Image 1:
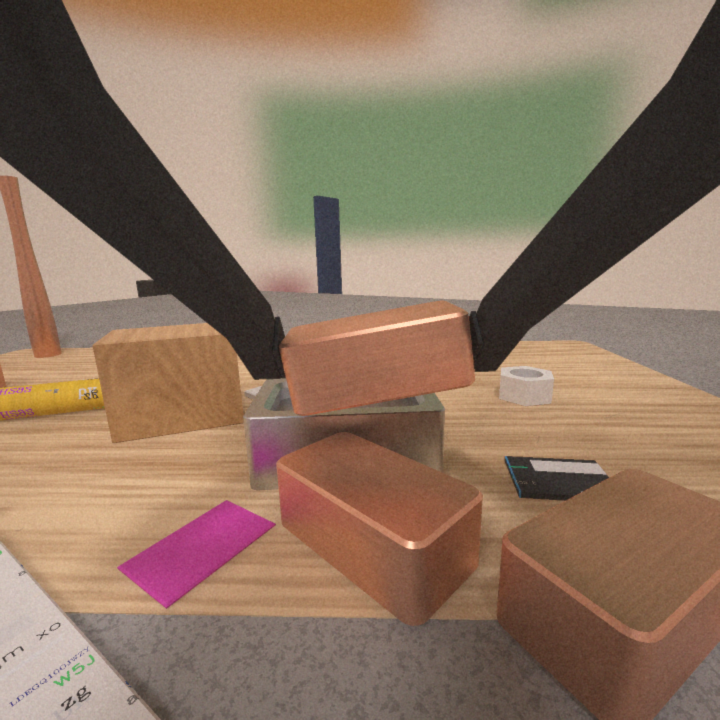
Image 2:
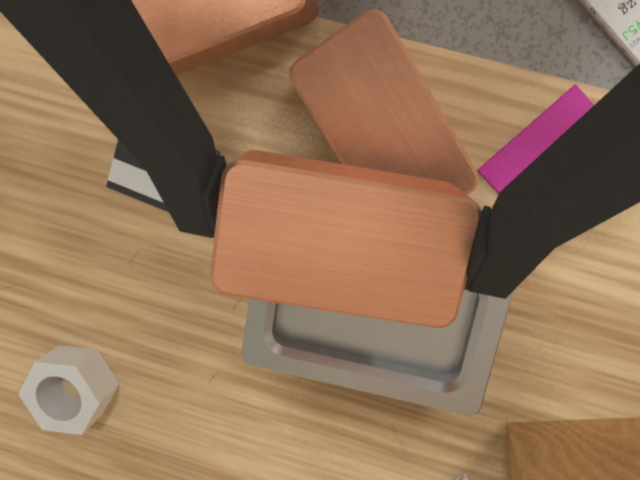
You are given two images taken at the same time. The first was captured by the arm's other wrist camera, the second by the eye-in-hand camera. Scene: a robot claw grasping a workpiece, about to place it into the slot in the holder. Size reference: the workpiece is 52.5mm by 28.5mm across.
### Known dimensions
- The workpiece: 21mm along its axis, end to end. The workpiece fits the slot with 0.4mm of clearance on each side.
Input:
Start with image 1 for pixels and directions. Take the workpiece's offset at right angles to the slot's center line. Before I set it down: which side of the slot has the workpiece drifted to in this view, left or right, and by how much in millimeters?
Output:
Right, 12.6 millimeters

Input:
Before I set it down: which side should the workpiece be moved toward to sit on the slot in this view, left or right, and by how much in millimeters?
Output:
Left, 12.6 millimeters

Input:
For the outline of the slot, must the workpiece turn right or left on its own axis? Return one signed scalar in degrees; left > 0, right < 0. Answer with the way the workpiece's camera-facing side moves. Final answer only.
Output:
0

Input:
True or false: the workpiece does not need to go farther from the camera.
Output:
False

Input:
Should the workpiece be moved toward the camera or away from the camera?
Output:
away from the camera

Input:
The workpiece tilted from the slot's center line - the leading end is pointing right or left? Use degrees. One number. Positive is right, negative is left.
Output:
+9

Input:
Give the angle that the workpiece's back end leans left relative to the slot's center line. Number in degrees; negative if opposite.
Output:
+9
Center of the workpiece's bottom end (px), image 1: (381, 386)
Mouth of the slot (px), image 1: (344, 392)
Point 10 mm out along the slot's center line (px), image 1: (343, 367)
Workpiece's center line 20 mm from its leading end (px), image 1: (370, 323)
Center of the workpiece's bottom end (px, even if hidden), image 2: (340, 224)
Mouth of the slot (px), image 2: (371, 318)
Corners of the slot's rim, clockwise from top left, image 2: (283, 247), (484, 288), (457, 389), (267, 346)
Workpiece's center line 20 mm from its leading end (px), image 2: (343, 247)
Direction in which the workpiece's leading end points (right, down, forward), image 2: [0.01, -0.27, 0.96]
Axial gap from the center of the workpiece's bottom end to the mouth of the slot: 10.8 mm
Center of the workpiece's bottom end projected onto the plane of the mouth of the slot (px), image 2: (345, 215)
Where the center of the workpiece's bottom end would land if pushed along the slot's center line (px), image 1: (381, 418)

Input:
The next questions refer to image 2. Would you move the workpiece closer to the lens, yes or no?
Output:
No

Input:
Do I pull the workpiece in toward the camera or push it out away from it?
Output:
Push it out away from the camera, 25.1 mm.
